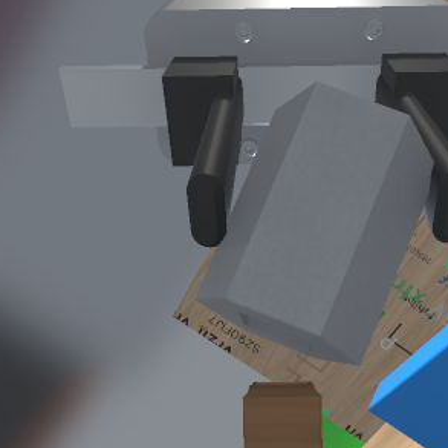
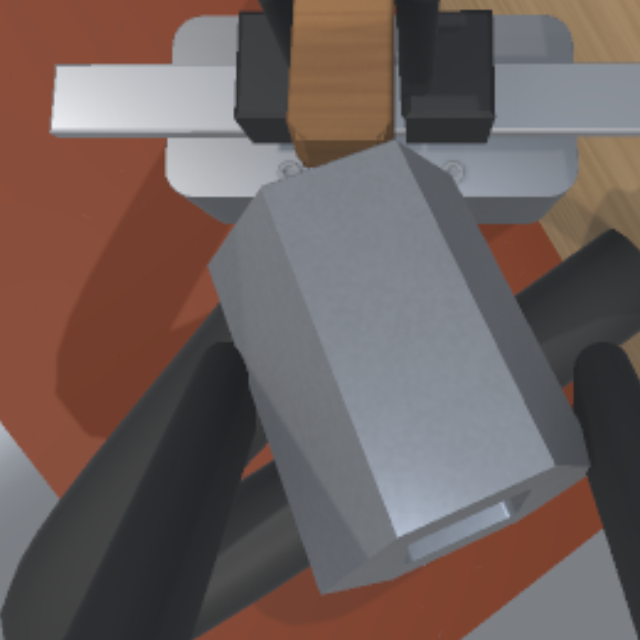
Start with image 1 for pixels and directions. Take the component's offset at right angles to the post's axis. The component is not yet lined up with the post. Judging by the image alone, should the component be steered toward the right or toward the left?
Toward the right
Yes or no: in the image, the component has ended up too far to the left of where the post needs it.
Yes
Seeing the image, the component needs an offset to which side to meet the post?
The right
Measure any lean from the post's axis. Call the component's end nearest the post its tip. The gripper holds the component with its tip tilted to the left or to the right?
The tip is tilted to the left.
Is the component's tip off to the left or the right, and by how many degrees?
The left, 23.3°
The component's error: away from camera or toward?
Away from the camera.
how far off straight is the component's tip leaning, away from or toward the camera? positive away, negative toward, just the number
-6.5°
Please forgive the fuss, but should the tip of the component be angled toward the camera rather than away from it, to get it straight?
No
